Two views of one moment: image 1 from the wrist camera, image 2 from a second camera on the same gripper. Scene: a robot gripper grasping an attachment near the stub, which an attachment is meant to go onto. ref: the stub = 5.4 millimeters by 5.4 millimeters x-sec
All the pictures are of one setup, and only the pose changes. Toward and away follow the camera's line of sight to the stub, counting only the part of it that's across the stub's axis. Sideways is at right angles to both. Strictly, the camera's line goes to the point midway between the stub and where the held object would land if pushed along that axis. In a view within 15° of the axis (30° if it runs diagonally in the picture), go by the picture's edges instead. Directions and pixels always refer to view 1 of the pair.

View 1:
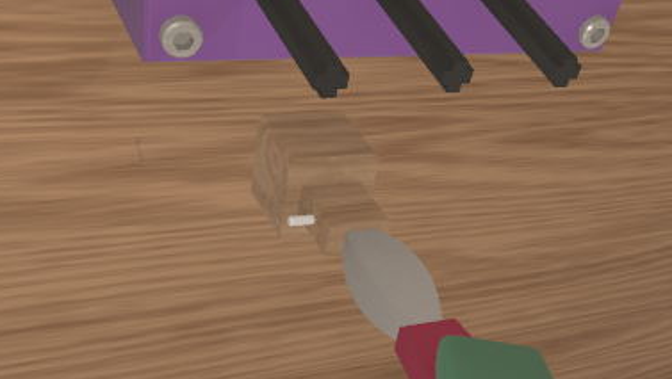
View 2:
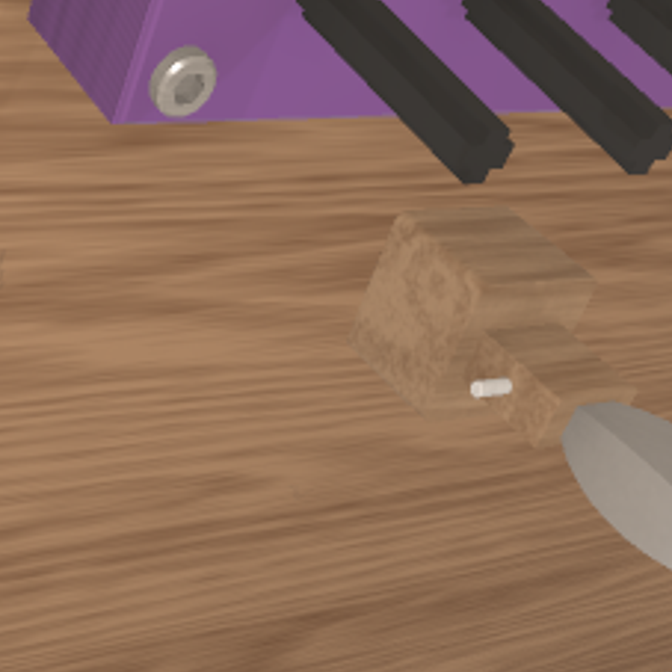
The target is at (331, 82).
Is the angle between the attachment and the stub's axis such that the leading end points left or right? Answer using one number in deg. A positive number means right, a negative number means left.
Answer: -3.2
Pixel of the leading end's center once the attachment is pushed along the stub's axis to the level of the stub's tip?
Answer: (284, 132)
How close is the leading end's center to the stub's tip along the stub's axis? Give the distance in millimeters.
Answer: 4.9 mm

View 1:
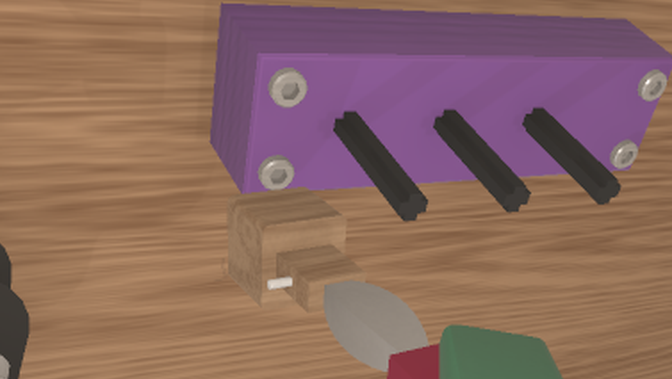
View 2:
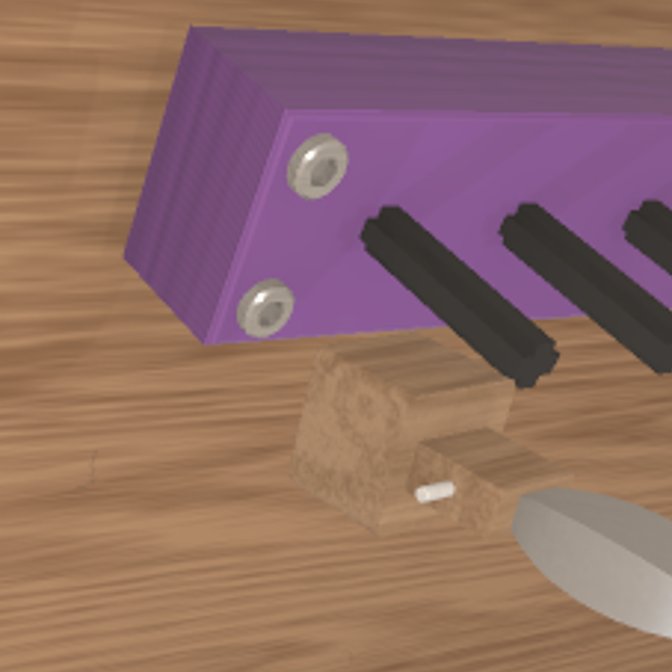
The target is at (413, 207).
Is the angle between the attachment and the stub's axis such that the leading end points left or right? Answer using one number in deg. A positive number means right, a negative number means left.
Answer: -10.5
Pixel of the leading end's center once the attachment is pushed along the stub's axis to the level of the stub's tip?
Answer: (259, 217)
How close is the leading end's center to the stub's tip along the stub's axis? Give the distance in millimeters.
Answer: 3.7 mm

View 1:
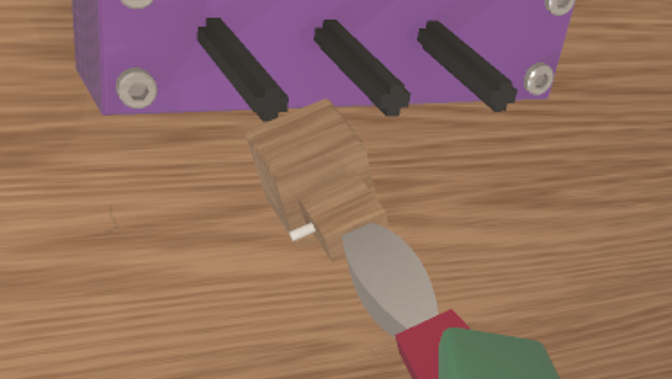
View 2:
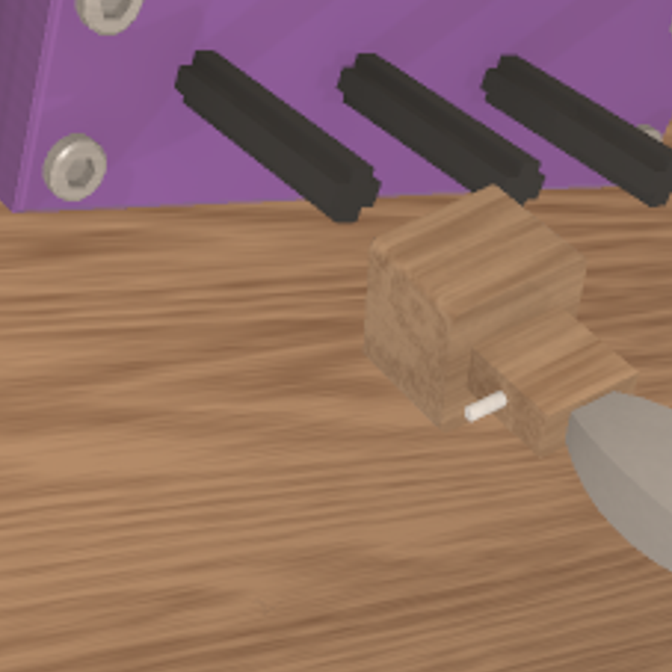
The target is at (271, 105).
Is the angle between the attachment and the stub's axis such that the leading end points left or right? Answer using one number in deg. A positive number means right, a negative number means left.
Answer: 2.3
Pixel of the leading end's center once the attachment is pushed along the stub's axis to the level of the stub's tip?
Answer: (266, 112)
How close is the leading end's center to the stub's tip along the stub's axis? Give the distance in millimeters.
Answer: 12.4 mm

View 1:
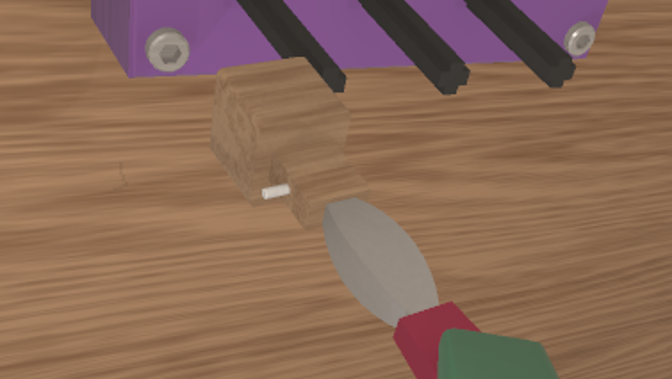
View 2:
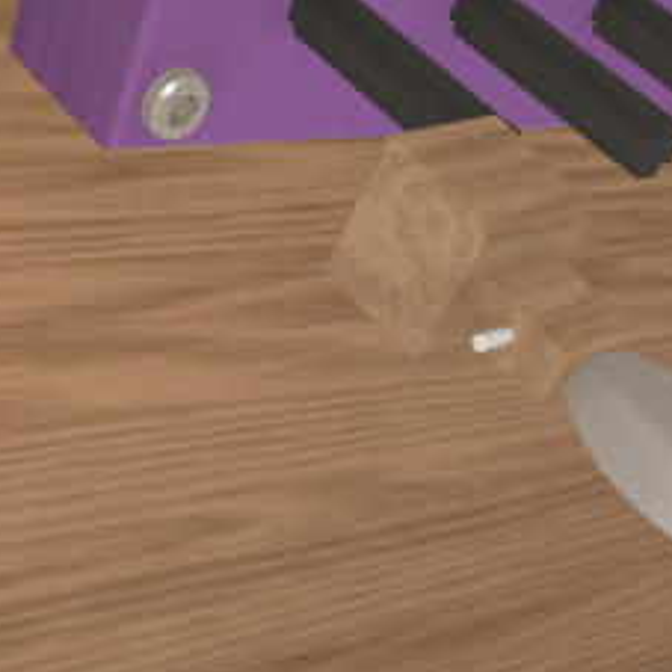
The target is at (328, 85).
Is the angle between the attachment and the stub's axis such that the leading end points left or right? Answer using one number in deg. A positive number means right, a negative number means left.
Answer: -0.7
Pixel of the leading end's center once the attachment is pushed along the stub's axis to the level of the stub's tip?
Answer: (251, 96)
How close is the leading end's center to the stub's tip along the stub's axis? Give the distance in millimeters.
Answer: 1.6 mm
